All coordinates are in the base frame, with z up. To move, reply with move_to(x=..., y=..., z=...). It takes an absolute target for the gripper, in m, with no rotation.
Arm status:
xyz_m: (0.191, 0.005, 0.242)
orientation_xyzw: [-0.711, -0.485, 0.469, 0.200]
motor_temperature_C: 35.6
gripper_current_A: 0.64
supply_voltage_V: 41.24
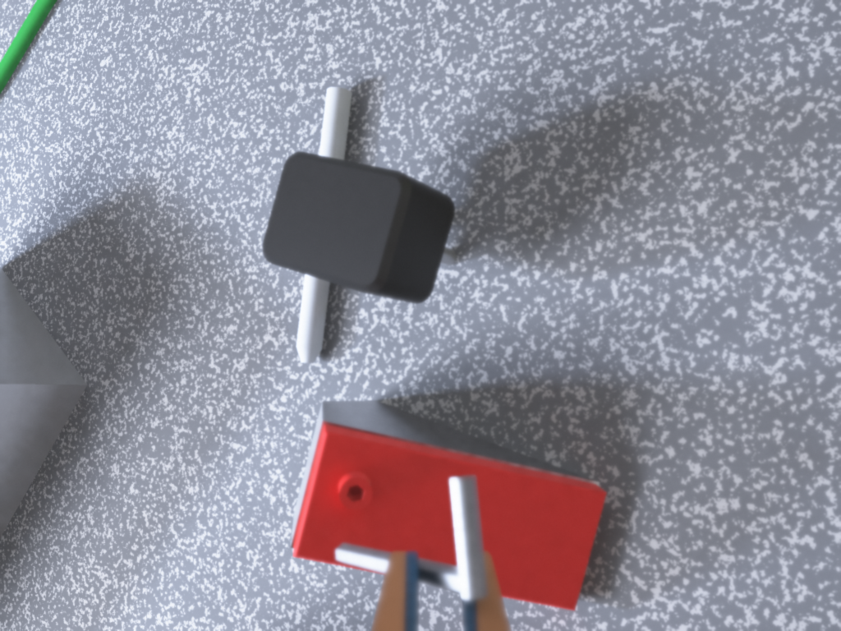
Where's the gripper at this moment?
(0.191, 0.005, 0.242)
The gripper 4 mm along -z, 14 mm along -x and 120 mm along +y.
move_to(x=0.177, y=0.125, z=0.238)
